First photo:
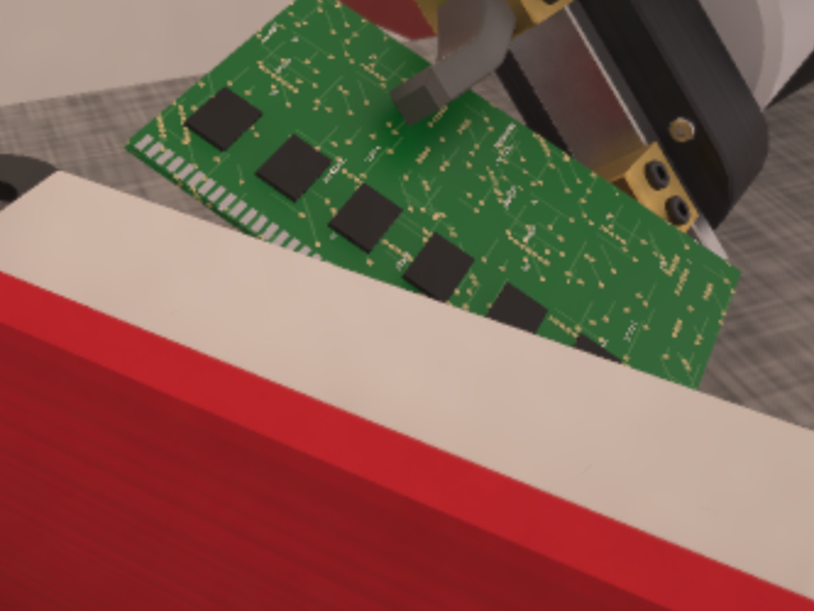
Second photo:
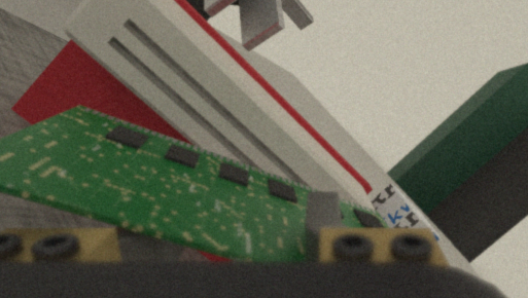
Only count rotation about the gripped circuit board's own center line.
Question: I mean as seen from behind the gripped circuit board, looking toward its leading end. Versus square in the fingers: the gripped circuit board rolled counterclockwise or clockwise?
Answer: Clockwise
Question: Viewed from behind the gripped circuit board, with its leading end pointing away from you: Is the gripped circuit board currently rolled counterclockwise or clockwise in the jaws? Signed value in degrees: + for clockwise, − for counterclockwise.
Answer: 24
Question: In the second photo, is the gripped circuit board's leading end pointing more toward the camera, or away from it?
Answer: Away
